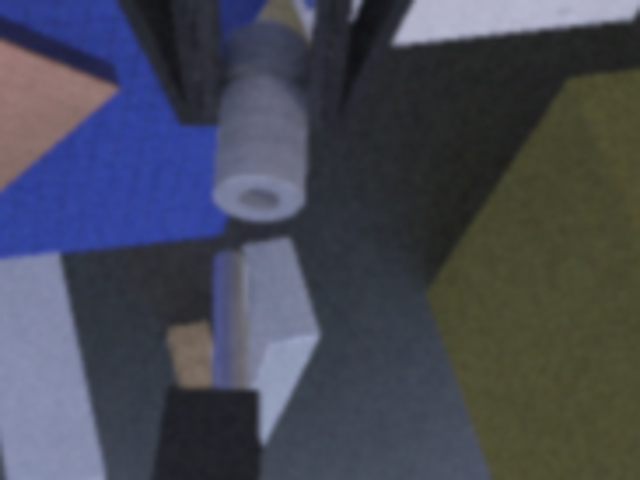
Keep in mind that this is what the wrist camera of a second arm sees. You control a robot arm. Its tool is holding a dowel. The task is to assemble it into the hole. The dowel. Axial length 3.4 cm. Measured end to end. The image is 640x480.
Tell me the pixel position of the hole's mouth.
(258, 201)
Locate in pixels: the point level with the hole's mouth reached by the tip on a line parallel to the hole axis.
(234, 200)
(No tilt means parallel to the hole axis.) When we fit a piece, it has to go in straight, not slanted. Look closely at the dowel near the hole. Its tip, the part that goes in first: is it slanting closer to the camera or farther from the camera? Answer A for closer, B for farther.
B
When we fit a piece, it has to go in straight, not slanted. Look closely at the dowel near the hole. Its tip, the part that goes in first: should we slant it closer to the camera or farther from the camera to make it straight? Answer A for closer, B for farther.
A
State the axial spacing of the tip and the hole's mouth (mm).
8.1 mm
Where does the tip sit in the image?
(230, 260)
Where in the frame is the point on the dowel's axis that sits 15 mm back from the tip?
(230, 370)
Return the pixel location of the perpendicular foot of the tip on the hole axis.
(254, 261)
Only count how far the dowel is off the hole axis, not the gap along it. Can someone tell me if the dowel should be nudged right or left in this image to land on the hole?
It should be nudged right.
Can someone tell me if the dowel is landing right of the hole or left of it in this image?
It's landing left of it.
